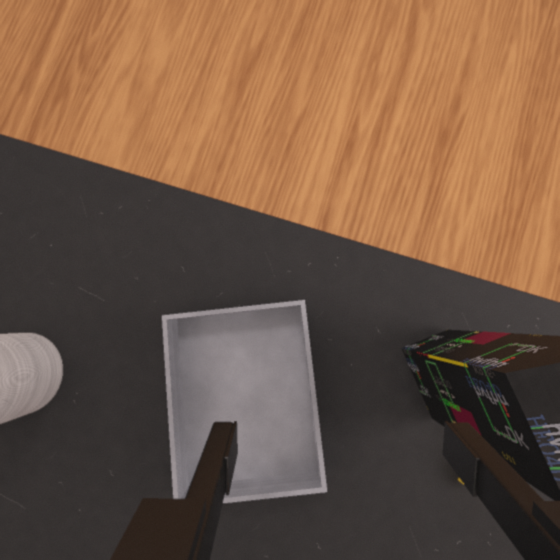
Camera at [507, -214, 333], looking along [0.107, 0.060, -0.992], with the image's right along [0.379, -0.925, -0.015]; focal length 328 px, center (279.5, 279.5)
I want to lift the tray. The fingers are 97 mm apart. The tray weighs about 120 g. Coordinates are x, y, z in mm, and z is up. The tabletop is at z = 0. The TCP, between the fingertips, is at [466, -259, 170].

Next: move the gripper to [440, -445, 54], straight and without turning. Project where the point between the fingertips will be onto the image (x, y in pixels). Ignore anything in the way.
[526, 513]

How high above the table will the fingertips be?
54 mm

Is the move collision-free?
No

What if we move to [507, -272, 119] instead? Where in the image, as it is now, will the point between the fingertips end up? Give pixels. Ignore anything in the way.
[369, 354]

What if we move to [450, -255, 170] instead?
[320, 466]

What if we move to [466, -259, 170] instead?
[340, 437]

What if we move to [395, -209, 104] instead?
[213, 475]

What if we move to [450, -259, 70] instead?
[310, 411]

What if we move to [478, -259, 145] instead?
[340, 399]

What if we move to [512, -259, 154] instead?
[366, 343]

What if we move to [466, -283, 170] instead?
[389, 457]
